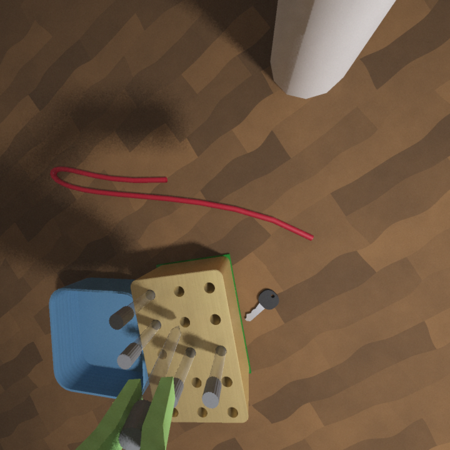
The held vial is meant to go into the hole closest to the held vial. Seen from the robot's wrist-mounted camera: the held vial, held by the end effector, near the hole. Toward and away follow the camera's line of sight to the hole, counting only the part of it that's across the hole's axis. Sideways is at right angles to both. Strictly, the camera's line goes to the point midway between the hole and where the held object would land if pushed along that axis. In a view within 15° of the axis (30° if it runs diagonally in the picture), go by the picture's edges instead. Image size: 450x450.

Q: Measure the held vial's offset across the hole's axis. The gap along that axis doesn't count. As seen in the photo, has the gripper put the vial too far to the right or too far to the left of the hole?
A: It has put it too far to the left.
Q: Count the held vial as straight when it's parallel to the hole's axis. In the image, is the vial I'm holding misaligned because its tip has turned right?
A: No
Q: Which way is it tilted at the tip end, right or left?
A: left
